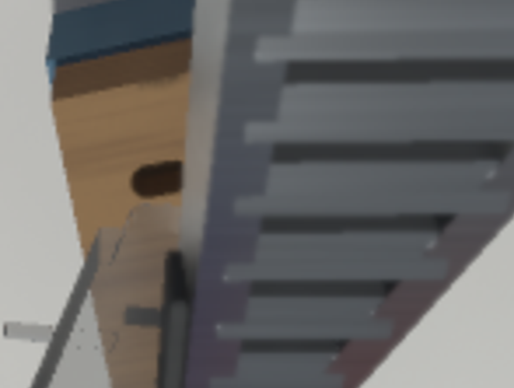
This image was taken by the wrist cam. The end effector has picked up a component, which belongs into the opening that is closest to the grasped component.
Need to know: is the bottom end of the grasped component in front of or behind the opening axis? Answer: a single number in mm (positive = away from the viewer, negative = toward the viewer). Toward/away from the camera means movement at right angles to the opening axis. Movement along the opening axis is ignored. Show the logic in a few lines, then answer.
Tip at [159, 218], opening at [160, 179]
Gap along the axis ≈ 27.0 mm
Pushed straight in, it lands at [154, 127]
Its miss has a component of 52.4 px toward the viewer
Scale that way ≈ 8.03 px/mm
Offset = 52.4 / 8.03 = 6.5 mm
Final answer: -6.5

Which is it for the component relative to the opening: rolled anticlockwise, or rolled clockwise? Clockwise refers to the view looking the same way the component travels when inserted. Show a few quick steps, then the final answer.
Across its tip, its midline runs from [129, 216] to [190, 221]
Matched to the opening, that would run from [130, 221] to [190, 215]
So it's rolled about 12° clockwise
Final answer: Clockwise

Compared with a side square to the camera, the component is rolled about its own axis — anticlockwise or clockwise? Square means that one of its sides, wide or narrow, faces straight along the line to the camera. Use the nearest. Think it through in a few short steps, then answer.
Across its tip, its midline runs from [129, 216] to [190, 221]
Square to the camera, that would run from [131, 208] to [188, 228]
So it's rolled about 15° anticlockwise
Final answer: Anticlockwise

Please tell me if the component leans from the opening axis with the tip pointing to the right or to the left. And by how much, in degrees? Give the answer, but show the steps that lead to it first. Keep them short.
Tip at [159, 218]
30 mm back along its center line: [102, 378]
If it were straight, that would be at [168, 364]
The difference has a component of 67.4 px to the left
At about 11.97 px/mm, that's 67.4 / 11.97 = 5.6 mm
Its tail end leans asin(5.6 / 30) = 11° that way, so its tip points to the right
Final answer: 11 degrees right

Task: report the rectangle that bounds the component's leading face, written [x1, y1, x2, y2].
[129, 202, 190, 234]

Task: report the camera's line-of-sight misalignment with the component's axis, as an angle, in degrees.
28

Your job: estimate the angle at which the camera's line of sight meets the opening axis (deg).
22

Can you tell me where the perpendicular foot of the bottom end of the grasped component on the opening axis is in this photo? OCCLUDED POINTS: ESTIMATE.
[166, 276]
